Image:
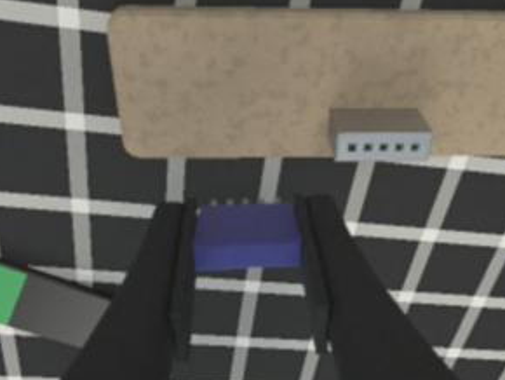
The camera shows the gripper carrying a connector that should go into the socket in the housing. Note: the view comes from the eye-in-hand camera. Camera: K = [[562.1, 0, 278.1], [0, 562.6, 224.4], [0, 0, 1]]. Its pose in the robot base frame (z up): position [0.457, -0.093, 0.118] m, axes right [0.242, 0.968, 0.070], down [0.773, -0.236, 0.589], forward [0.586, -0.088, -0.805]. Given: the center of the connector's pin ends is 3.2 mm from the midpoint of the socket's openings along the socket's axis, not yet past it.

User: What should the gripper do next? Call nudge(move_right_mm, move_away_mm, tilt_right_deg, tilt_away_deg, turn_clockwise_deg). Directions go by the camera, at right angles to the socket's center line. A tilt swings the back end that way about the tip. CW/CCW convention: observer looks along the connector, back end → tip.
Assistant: nudge(32.2, -2.9, -4, 16, 2)
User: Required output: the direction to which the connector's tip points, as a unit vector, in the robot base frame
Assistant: [0.27, -0.07, -0.96]
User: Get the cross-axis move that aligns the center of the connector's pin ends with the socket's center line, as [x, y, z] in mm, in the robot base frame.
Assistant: [-2.6, 32.2, 0.0]
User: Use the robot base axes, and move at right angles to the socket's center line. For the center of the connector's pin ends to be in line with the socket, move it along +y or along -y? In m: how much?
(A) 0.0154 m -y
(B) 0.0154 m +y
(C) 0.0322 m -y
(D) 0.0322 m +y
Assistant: D
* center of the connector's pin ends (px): (245, 200)
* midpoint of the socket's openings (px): (384, 148)
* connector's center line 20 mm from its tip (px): (246, 233)
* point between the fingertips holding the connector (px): (246, 215)
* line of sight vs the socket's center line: 31.8 degrees
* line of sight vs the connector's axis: 17.7 degrees
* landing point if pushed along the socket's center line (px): (245, 193)
